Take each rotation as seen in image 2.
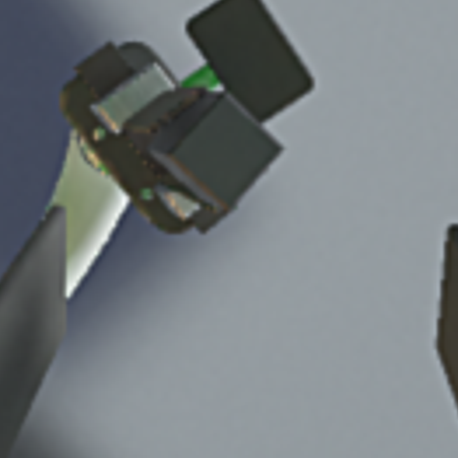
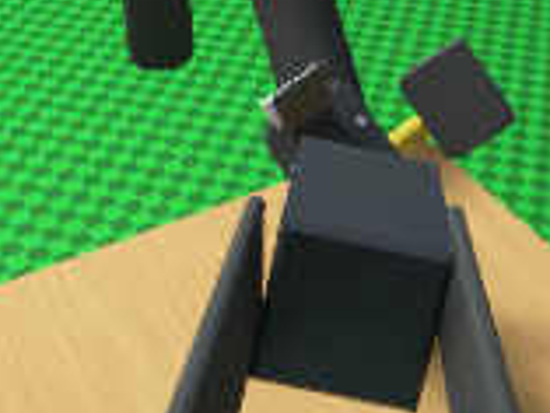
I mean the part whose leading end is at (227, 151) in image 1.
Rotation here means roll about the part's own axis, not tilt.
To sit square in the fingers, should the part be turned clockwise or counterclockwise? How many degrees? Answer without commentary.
10° counterclockwise
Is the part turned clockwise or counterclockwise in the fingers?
clockwise
